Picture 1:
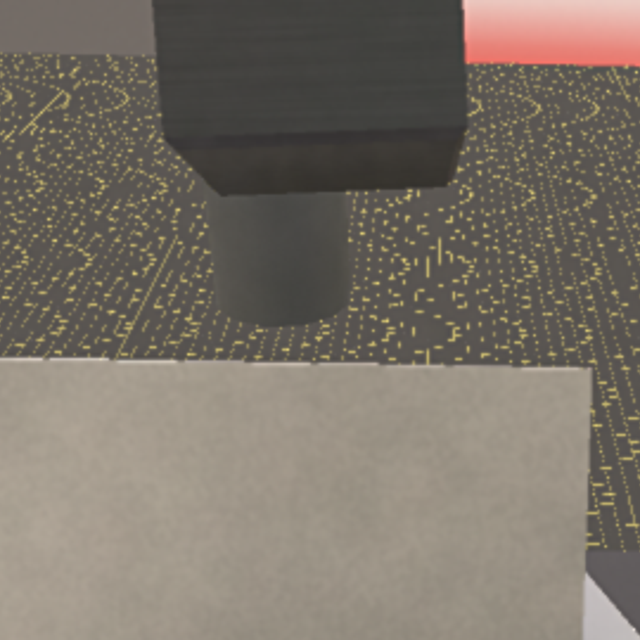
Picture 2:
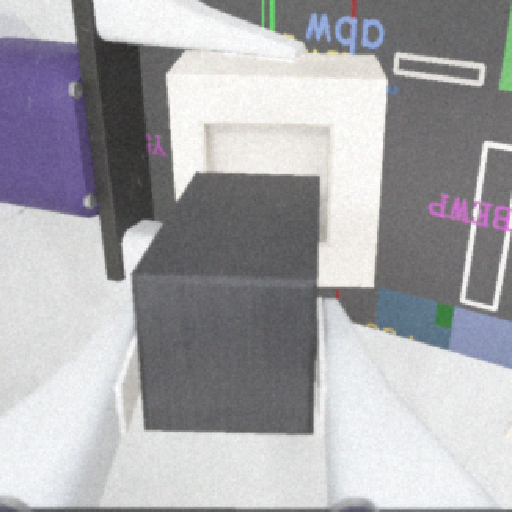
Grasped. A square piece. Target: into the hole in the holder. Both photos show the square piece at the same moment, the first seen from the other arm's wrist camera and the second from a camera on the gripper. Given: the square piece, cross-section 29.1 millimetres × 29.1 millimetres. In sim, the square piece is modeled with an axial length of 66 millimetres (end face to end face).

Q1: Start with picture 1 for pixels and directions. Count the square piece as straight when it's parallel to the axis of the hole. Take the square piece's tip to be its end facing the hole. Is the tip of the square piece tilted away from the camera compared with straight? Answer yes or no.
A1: yes

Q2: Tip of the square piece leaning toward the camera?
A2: No

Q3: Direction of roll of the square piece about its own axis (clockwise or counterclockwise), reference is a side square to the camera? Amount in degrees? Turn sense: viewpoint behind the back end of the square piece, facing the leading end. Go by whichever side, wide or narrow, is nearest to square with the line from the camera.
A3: Clockwise, 3 degrees

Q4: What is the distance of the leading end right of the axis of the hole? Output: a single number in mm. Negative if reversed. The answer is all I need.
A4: 3.7

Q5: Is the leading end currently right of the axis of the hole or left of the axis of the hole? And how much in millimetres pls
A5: Right, 3.7 mm

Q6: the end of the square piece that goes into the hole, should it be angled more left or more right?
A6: left

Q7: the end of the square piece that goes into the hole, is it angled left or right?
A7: right

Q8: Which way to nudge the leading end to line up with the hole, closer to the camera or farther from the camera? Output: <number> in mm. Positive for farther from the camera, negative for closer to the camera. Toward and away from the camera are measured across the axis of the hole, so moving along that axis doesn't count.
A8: 1.6
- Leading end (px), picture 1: (326, 171)
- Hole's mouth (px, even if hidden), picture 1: (292, 372)
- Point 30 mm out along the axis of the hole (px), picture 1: (292, 93)
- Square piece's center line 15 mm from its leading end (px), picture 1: (317, 23)
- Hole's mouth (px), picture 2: (267, 187)
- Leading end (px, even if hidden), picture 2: (259, 231)
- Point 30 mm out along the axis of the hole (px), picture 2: (263, 230)
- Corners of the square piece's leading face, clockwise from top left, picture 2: (201, 174), (316, 178), (313, 284), (205, 281)
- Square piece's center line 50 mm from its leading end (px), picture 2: (236, 320)
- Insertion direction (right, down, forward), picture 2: [-0.04, -0.49, 0.87]
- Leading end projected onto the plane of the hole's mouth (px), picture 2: (262, 200)
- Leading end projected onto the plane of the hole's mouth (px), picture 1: (325, 373)

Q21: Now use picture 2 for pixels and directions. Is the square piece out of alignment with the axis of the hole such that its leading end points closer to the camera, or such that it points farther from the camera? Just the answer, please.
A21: Farther
